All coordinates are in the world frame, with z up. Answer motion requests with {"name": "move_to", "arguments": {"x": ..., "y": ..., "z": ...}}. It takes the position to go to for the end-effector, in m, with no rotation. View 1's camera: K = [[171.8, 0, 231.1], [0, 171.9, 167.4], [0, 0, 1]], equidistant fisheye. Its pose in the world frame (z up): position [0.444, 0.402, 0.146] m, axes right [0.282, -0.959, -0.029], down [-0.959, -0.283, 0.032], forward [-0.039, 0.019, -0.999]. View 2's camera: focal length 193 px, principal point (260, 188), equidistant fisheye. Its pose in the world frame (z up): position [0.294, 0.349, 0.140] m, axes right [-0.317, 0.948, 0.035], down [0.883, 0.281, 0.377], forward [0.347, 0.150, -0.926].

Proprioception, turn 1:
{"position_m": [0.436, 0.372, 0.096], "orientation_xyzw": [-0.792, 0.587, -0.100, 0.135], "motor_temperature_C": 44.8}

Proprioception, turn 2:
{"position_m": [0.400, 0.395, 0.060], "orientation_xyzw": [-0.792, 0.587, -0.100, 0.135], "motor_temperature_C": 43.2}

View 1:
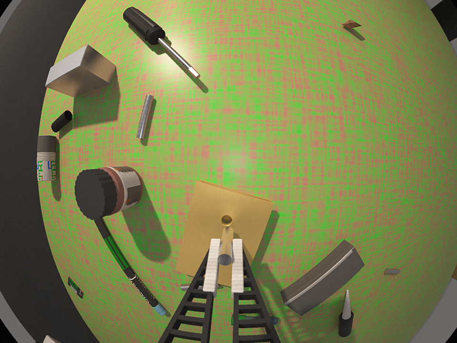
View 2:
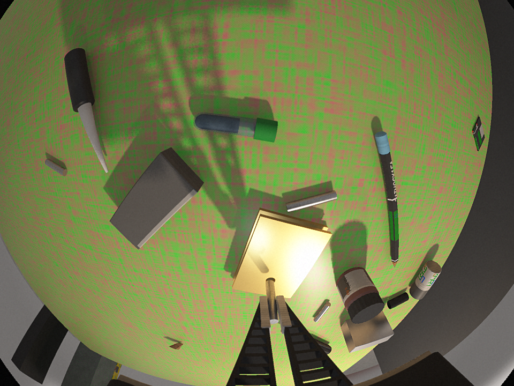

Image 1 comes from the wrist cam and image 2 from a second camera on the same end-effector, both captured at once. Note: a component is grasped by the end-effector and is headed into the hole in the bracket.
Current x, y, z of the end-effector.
[0.400, 0.395, 0.060]
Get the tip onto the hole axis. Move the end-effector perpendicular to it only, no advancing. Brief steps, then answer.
Now at [0.400, 0.395, 0.060]
Move by [0.004, 0.003, 0.000]
x: 0.400 + 0.004 = 0.404
y: 0.395 + 0.003 = 0.398
z: 0.060 + 0.000 = 0.060
=> {"name": "move_to", "arguments": {"x": 0.404, "y": 0.398, "z": 0.060}}
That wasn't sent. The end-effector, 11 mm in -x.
{"name": "move_to", "arguments": {"x": 0.389, "y": 0.395, "z": 0.060}}
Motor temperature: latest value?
43.2 C
